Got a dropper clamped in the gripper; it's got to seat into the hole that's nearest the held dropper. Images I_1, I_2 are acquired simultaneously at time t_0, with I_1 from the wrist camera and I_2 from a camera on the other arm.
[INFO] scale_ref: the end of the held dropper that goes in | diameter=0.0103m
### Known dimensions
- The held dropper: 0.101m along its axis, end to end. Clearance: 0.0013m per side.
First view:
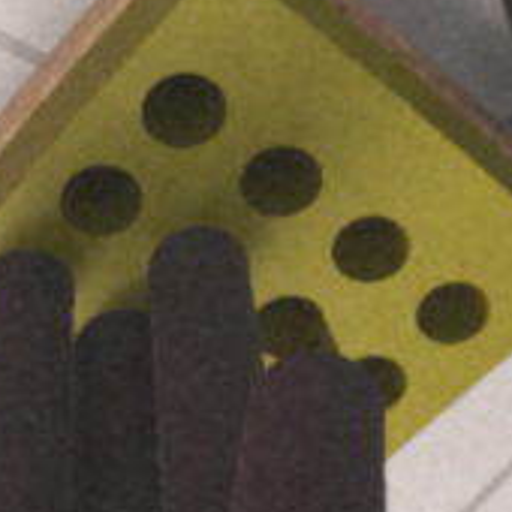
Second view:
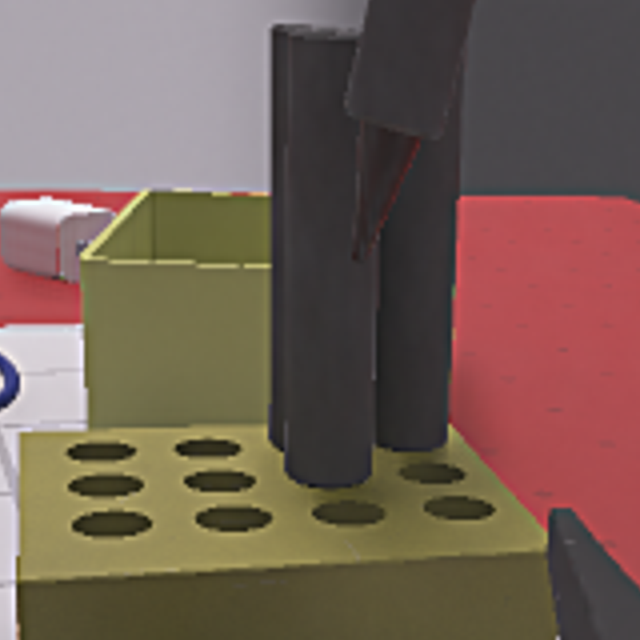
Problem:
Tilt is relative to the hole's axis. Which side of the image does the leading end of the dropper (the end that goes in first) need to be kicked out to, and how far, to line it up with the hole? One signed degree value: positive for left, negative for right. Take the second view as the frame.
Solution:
-12°
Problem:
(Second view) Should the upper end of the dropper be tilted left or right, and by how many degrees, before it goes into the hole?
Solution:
Left, 12 degrees
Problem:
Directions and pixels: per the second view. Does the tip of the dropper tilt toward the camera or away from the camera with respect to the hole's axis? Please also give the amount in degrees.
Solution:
Toward, 2°
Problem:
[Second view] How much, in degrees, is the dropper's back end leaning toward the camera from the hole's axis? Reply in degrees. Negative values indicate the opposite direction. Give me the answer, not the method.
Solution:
-2
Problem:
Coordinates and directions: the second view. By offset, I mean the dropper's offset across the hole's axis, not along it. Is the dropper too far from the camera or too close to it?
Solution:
Too close to the camera, by 1.5 mm.
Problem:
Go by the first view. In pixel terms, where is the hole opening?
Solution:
(281,181)
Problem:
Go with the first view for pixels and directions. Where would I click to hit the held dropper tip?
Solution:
(321,328)
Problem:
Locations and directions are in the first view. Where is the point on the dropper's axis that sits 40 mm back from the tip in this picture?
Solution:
(310,488)
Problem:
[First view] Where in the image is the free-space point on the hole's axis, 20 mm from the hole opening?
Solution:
(295,245)
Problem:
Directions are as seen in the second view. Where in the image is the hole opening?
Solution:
(349,513)
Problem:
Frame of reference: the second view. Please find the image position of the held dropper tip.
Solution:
(358,261)
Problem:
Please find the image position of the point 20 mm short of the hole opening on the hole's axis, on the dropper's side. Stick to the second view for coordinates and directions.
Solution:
(352,402)
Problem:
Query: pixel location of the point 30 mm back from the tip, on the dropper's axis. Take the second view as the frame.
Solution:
(404,76)
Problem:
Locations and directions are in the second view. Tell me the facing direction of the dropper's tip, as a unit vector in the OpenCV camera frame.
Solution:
[-0.27, 0.92, 0.27]
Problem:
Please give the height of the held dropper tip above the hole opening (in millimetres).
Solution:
44.2 mm
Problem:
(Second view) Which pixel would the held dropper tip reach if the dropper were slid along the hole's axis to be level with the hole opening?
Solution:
(352,516)
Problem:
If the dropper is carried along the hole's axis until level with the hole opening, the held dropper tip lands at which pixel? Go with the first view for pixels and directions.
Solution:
(287,174)
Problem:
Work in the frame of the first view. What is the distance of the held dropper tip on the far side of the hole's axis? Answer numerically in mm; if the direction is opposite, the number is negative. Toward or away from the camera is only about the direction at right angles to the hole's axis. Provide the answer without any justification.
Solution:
-1.1
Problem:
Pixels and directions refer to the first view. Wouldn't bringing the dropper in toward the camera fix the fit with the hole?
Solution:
No
